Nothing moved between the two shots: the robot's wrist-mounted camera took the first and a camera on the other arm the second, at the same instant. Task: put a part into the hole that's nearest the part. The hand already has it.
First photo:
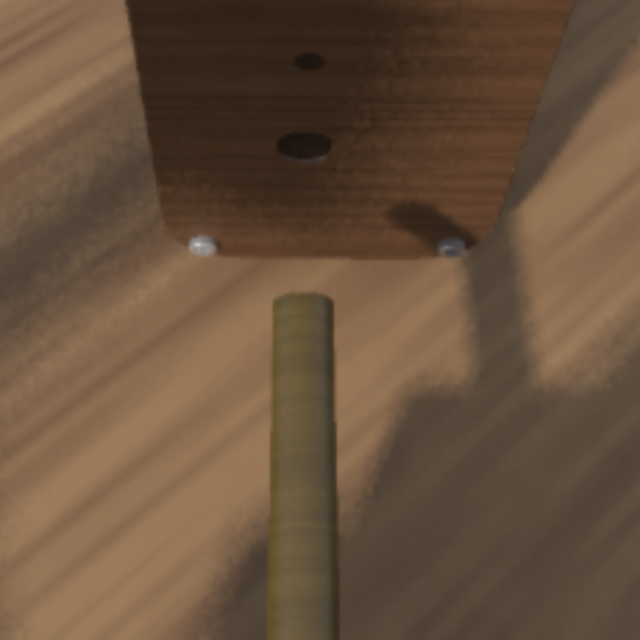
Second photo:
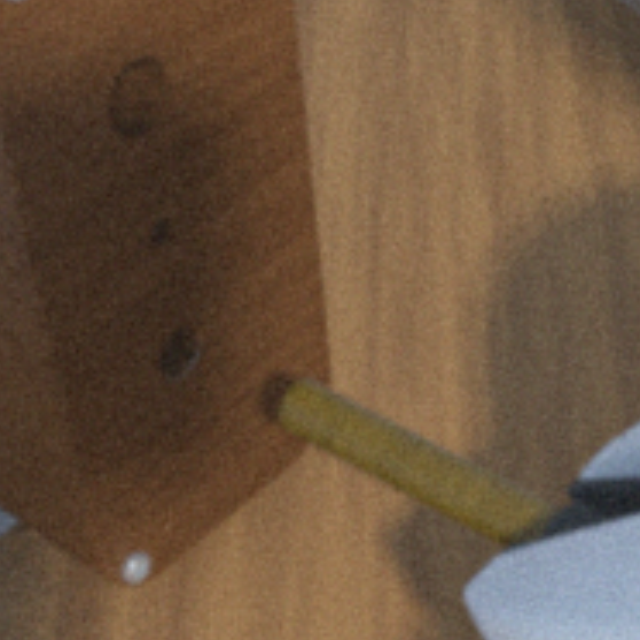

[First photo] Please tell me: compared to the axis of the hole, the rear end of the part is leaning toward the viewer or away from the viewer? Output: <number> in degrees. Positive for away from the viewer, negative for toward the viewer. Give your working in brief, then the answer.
If it were straight, the part would be seen about 68° from end-on
It's seen about 68° from end-on
Its rear end leans 68 - 68 = 0°
=> 0
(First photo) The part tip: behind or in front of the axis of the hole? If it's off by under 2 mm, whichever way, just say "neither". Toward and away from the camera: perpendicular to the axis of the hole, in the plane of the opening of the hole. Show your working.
The first photo: tip at [303, 303], hole at [304, 148]
The second photo: tip at [298, 404], hole at [180, 353]
Let g be the gap along the axis, d the offset away from the first photo's camera, and s the offset to the right in the first photo
s ≈ -0.2 mm
In the first photo it looks 17.0 mm out along the axis: 0.87 g + 0.49 d = 17.0
In the second photo it looks -1.3 mm across the axis (down is positive): 0.59 d - 0.81 s = -1.3
Solving: g = 20.9 mm, d = -2.5 mm
=> In front
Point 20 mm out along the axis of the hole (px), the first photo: [304, 304]
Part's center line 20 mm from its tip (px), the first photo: [303, 497]
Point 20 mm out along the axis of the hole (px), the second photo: [296, 415]
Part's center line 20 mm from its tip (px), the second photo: [428, 472]
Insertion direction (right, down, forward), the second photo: [-0.75, -0.36, 0.56]
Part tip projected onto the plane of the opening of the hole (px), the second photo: [177, 339]
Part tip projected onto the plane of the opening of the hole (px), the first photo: [303, 138]
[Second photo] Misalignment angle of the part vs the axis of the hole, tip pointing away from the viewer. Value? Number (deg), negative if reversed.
0
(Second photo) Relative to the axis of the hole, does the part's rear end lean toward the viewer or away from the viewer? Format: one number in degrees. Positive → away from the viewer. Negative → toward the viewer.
0
